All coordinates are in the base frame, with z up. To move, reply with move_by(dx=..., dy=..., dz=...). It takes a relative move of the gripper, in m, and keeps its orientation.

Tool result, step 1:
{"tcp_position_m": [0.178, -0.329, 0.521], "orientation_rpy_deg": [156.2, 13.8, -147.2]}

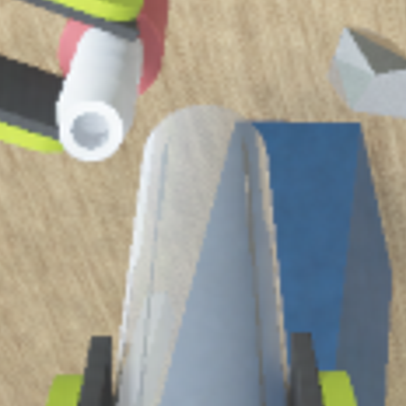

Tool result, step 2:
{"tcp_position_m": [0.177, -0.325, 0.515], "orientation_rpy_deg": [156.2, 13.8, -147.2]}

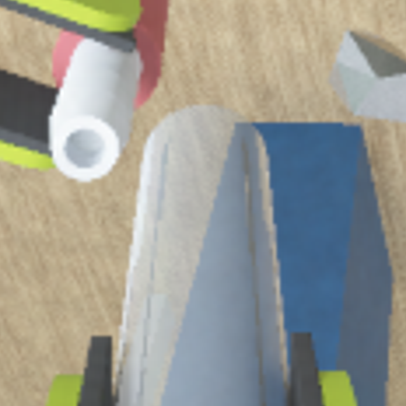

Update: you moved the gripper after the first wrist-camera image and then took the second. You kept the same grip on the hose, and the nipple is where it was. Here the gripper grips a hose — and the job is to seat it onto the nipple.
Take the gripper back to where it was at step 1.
move_by(dx=0.001, dy=-0.004, dz=0.006)
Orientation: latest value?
[156.2, 13.8, -147.2]
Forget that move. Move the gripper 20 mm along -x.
move_by(dx=-0.020, dy=0.000, dz=0.000)
